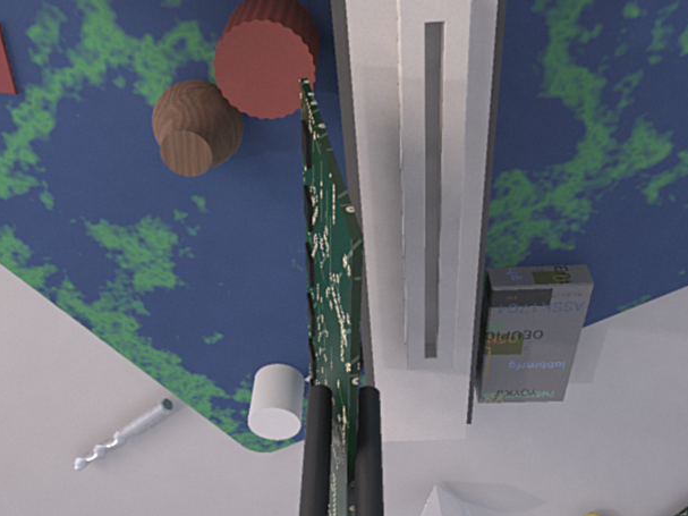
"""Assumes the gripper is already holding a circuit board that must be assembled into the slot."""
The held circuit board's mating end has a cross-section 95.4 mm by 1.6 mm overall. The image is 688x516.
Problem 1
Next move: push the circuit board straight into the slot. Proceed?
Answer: No. Tilt the circuit board's tail end 11° left and 4° away from the camera, pivoting on its leading end. Turn it 5° counterclockwise, as seen from its tail end. Move the circuit board 30.5 mm right and 7.2 mm towards the camera. Then slide it straight in.
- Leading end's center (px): [309, 270]
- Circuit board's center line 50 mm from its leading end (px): [341, 429]
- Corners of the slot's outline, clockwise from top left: [425, 25], [444, 24], [437, 357], [424, 357]
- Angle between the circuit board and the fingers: 11°
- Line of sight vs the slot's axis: 37°
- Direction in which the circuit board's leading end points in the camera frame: [-0.16, -0.58, 0.80]
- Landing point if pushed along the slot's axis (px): [311, 251]
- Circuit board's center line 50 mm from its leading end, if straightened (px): [293, 445]
